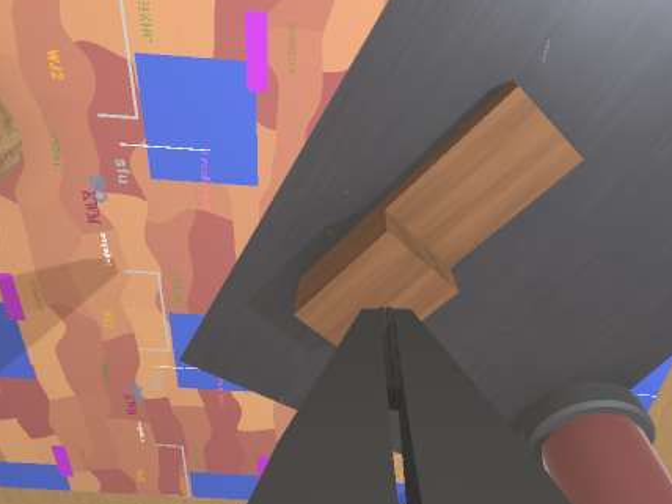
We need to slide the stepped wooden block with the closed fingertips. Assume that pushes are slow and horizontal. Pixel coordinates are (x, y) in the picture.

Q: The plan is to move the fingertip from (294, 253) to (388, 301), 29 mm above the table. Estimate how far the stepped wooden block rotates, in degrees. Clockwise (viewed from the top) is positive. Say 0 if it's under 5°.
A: -23
